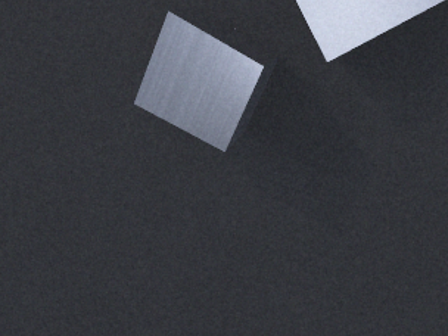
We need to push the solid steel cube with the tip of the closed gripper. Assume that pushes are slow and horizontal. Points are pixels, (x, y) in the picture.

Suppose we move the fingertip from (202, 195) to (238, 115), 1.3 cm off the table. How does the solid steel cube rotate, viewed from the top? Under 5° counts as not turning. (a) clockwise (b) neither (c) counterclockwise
c
